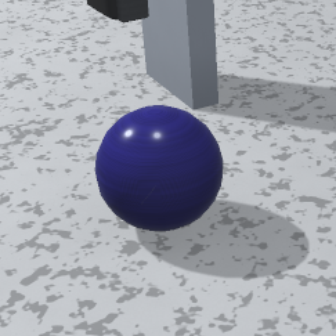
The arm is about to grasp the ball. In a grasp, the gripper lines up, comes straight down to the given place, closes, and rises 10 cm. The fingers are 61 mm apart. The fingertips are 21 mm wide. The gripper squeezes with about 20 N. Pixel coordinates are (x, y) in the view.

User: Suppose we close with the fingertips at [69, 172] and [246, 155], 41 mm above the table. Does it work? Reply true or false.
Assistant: false
